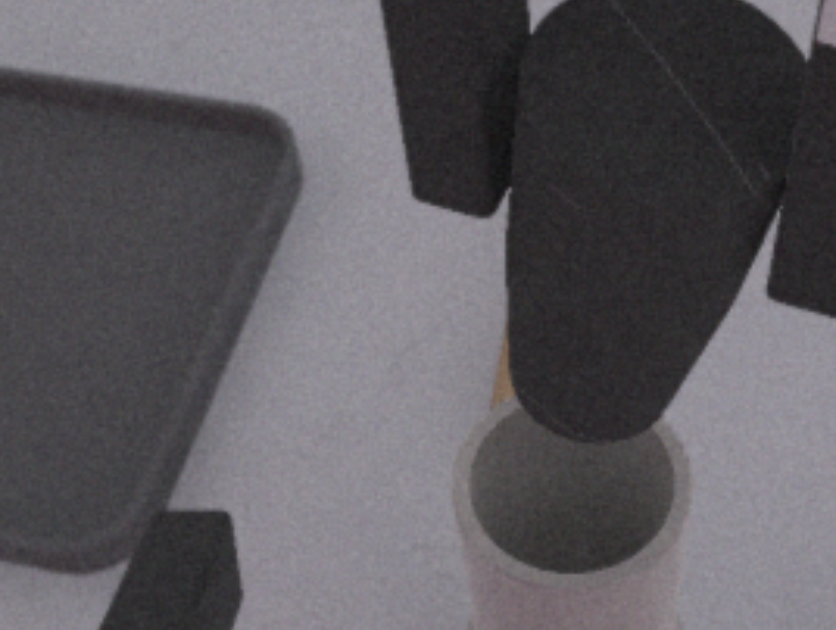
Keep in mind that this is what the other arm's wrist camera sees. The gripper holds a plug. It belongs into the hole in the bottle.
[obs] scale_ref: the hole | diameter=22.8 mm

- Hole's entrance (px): (571,481)
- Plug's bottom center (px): (592,369)
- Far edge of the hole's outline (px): (571,395)
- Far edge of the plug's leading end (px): (592,299)
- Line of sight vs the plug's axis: 32°
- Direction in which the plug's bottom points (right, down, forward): [-0.08, 0.45, 0.89]
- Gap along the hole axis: 0.013 m
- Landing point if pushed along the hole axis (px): (592,432)
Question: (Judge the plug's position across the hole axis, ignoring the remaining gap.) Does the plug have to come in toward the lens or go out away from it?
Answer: in
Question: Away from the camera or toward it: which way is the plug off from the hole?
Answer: away
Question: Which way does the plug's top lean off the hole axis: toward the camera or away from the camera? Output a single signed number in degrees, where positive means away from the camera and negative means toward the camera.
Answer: -4
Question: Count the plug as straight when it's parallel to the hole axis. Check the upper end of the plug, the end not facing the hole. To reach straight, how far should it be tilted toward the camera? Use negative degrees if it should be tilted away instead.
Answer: -4°
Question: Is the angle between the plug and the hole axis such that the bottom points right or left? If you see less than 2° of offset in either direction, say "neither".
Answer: Left
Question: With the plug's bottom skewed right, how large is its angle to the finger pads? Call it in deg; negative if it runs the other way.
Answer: -8
